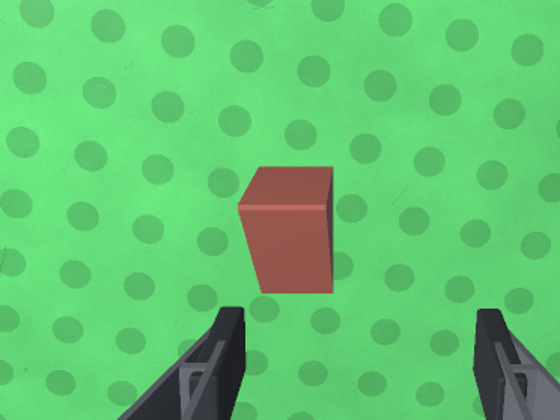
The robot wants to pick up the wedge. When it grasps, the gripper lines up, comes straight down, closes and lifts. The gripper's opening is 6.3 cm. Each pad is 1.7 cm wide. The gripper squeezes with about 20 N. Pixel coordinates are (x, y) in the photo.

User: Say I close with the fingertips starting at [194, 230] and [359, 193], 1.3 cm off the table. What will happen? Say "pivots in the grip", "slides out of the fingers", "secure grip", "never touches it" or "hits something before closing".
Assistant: secure grip
